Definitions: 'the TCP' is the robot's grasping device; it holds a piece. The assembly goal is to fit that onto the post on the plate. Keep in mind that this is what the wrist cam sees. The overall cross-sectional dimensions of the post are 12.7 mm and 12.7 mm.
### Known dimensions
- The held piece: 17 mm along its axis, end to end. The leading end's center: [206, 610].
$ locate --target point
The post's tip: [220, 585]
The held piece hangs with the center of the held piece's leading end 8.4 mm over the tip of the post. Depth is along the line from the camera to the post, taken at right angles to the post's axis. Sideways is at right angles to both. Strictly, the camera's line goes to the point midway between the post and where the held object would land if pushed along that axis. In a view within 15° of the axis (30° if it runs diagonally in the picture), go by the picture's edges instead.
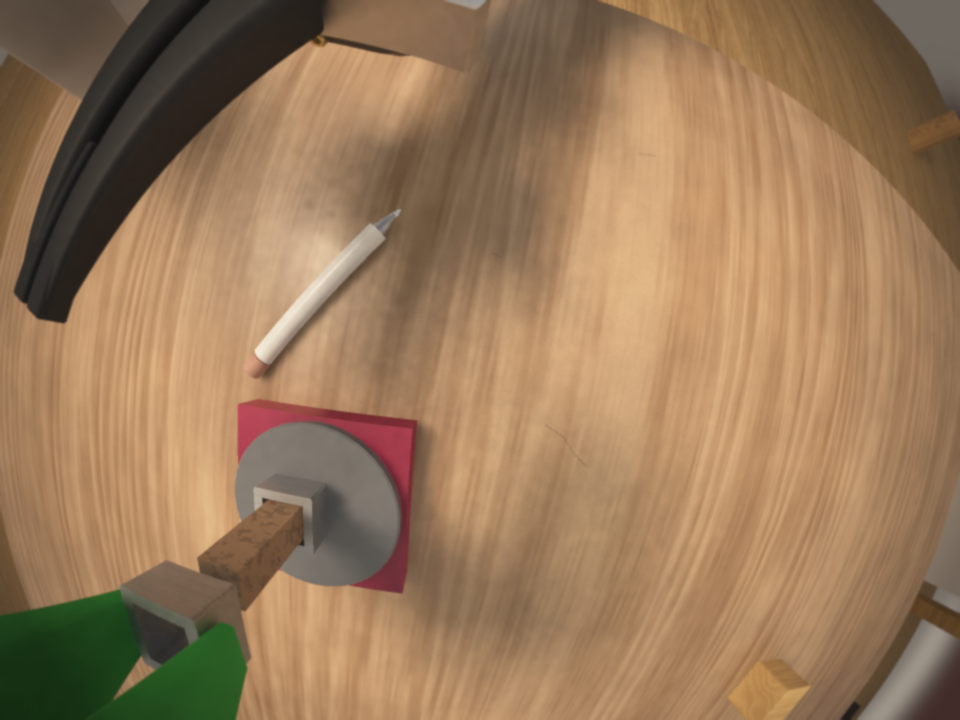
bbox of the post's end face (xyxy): [196, 557, 245, 611]
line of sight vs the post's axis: 50°
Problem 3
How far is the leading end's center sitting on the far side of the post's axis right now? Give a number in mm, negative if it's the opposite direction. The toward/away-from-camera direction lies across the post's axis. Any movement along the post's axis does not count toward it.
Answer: +1.9
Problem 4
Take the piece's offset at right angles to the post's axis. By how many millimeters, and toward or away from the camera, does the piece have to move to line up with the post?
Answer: 1.9 mm toward the camera.
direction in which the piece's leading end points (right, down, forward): [-0.03, 0.07, 1.00]
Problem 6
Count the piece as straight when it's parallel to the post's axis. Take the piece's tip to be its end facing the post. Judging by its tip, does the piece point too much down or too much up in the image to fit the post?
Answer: down
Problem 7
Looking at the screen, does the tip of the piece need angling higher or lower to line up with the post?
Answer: Higher
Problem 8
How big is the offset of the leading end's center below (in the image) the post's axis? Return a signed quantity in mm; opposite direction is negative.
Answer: +1.8
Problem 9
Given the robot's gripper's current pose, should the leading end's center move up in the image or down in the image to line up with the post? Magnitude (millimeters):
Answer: 1.8 mm up
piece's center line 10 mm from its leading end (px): [183, 630]
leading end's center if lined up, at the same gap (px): [204, 602]
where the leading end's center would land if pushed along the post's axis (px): [222, 593]
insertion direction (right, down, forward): [-0.06, -0.02, 1.00]
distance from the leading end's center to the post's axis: 2.6 mm
